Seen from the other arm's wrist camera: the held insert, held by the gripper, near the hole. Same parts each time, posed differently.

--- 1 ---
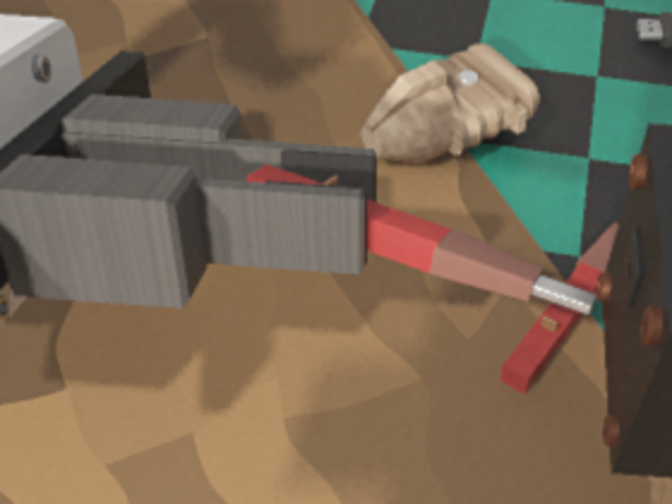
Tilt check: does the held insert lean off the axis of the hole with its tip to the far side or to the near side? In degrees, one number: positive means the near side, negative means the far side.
14
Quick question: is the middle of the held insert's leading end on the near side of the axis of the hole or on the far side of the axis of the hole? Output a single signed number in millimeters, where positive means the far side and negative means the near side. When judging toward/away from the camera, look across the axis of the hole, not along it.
2
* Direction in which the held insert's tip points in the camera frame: [0.91, 0.35, -0.21]
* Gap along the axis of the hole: 5 mm

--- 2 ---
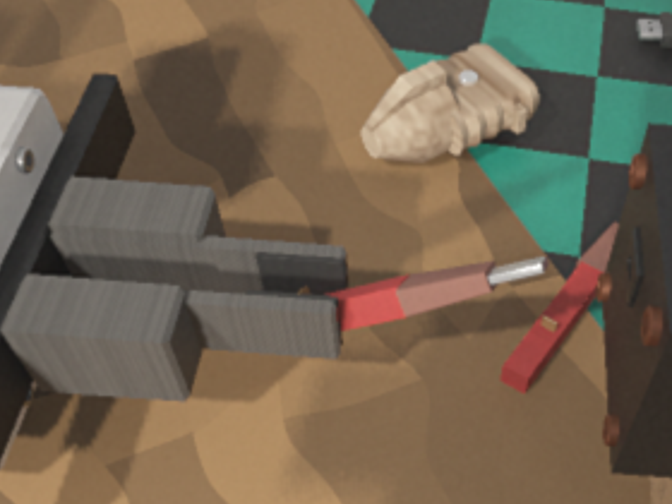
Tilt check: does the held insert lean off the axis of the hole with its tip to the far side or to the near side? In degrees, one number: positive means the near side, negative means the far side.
25
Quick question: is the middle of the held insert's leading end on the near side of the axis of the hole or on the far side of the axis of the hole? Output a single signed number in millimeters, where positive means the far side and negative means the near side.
9
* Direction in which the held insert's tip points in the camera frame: [0.88, -0.15, -0.45]
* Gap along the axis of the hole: 13 mm

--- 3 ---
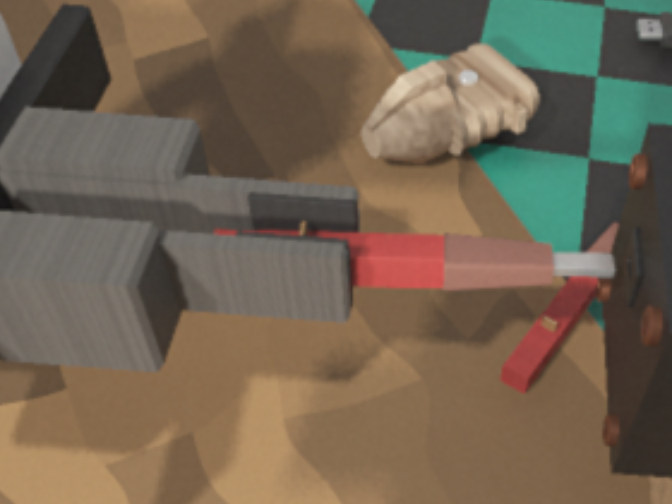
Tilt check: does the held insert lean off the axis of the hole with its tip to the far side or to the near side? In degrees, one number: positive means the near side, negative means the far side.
-2
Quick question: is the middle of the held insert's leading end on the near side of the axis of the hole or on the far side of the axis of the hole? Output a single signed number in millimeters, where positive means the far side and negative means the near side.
0
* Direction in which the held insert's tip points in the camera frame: [1.00, 0.02, 0.02]
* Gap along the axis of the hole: 3 mm

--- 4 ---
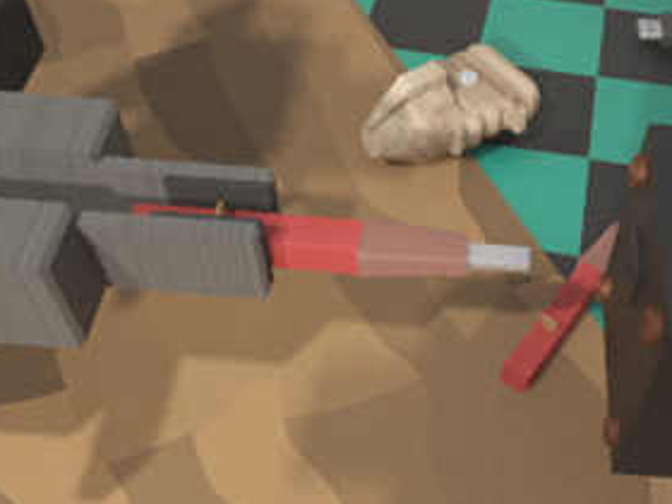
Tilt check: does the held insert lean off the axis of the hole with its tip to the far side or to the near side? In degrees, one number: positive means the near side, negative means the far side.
0
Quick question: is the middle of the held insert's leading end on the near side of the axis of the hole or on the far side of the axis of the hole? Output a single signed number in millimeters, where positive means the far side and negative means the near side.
0
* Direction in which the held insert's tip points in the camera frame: [1.00, 0.07, -0.01]
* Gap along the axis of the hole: 16 mm

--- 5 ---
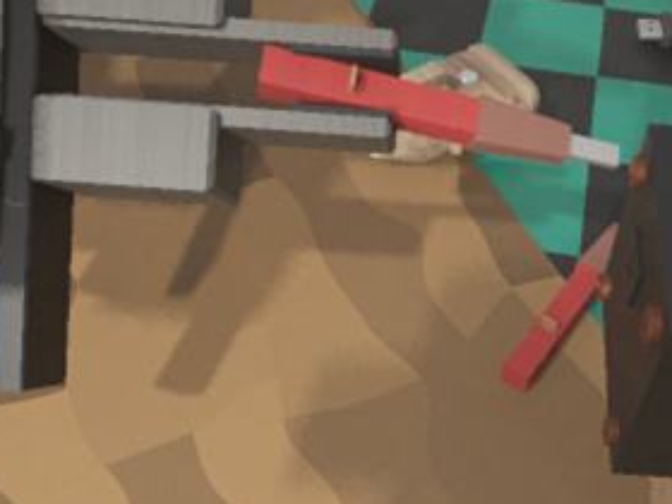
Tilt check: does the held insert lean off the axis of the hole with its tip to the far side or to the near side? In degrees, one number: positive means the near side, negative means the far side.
-13
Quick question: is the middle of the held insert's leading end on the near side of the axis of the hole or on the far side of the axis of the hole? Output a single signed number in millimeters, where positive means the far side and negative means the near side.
21
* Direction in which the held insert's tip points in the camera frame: [0.96, 0.16, 0.23]
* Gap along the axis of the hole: 0 mm

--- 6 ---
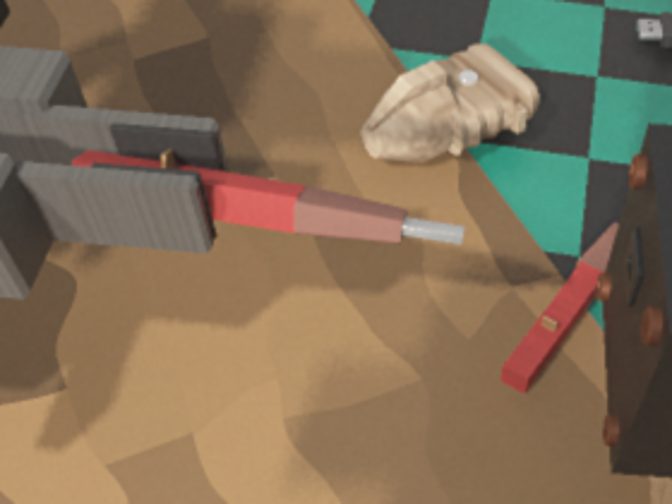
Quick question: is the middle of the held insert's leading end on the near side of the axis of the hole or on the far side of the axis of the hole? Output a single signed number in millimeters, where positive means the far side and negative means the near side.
4
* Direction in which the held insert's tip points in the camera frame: [0.99, 0.16, 0.00]
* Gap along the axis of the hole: 27 mm

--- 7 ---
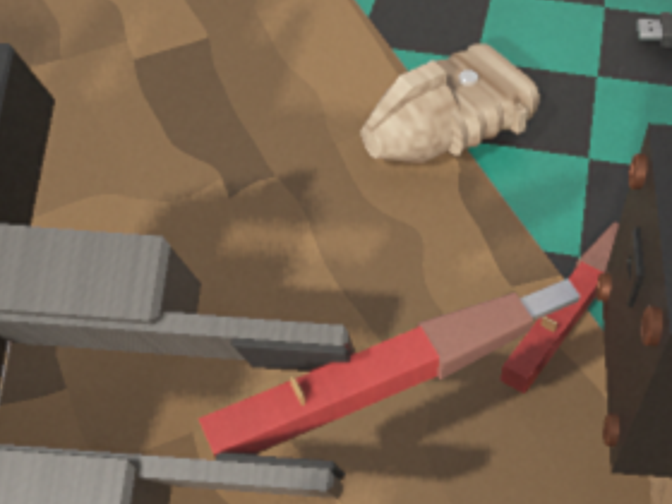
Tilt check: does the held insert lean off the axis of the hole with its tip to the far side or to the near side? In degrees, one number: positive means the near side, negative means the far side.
-21
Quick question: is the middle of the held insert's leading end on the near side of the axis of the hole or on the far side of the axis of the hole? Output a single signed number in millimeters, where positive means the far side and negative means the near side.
5
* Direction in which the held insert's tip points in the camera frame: [0.88, -0.39, 0.27]
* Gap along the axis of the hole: 8 mm
